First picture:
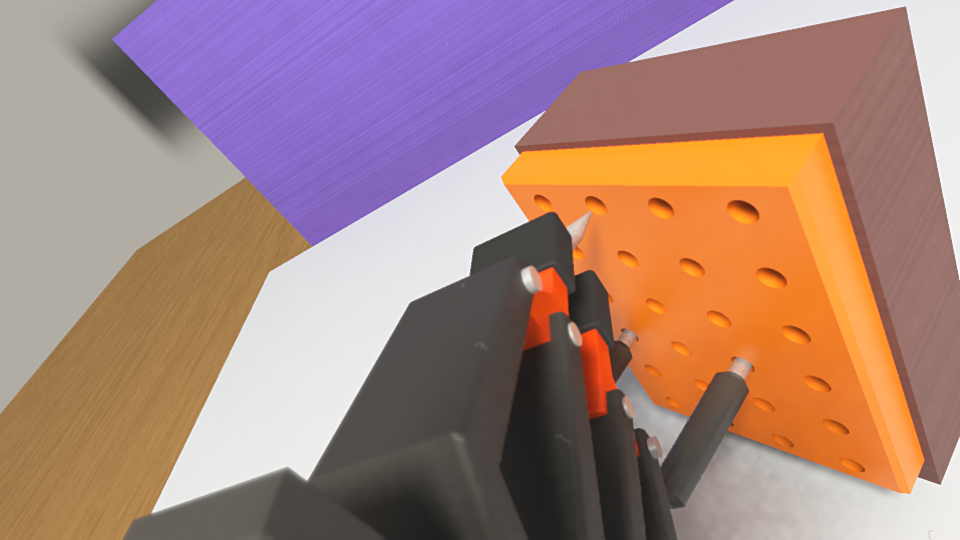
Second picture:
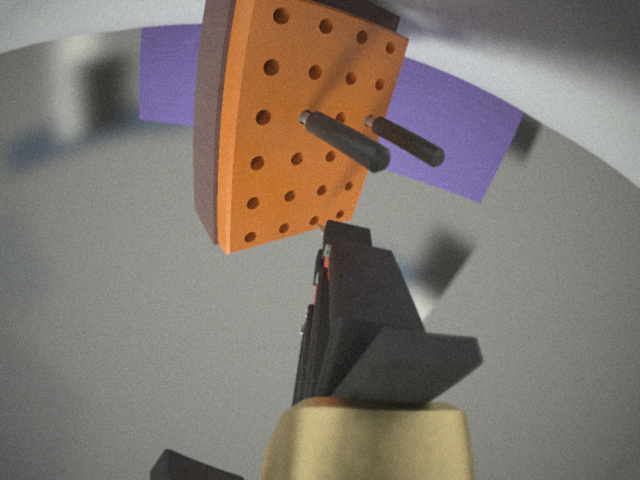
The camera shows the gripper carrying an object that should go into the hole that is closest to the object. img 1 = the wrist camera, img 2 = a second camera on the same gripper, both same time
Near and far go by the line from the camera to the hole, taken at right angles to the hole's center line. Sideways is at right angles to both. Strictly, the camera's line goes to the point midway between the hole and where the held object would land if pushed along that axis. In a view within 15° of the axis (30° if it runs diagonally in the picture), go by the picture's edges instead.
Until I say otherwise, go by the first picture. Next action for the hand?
It's lined up and straight, so slide it straight in.
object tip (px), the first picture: (590, 212)
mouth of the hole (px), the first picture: (596, 205)
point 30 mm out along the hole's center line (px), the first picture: (530, 289)
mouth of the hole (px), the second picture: (314, 220)
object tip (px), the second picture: (317, 223)
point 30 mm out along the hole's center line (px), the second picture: (347, 253)
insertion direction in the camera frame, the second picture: [-0.57, -0.61, 0.55]
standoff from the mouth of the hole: 2.8 mm
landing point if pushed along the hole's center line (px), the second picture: (314, 220)
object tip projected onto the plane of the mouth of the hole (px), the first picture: (596, 205)
